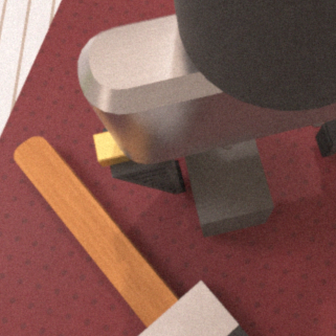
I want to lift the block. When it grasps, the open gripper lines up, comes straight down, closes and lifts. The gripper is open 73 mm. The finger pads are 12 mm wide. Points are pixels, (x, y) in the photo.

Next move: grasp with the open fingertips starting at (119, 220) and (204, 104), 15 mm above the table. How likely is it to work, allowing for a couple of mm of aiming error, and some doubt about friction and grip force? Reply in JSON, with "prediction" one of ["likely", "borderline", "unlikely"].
{"prediction": "unlikely"}
